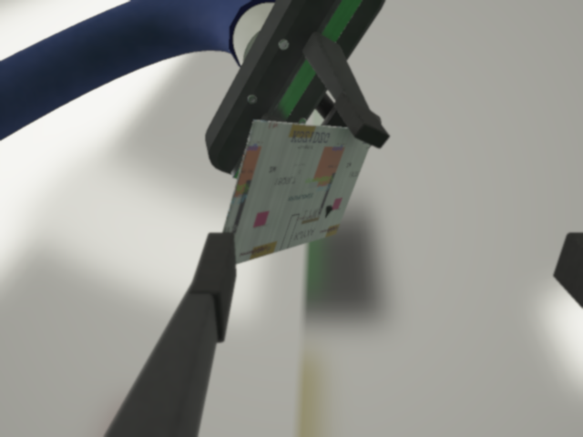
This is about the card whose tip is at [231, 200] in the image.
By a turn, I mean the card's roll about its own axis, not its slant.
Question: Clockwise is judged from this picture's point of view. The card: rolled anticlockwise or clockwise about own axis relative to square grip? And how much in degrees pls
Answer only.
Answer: 18° anticlockwise
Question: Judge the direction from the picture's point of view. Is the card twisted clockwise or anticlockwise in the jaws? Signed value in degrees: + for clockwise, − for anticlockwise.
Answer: -18
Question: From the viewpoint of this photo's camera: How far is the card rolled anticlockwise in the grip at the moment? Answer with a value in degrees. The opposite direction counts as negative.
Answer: 18
